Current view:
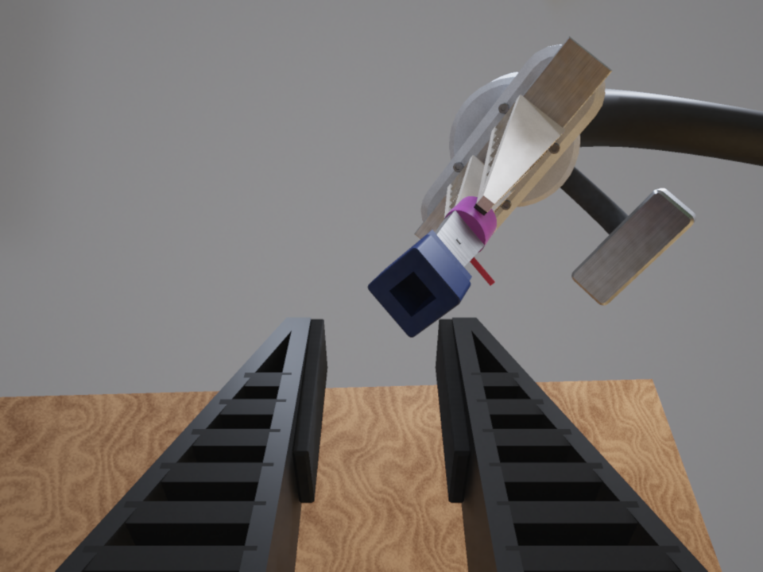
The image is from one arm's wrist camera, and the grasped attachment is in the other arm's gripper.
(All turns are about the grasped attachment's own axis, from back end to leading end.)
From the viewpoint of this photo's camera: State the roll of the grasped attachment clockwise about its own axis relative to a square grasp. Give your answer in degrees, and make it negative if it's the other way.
11
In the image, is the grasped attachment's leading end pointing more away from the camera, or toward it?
Toward
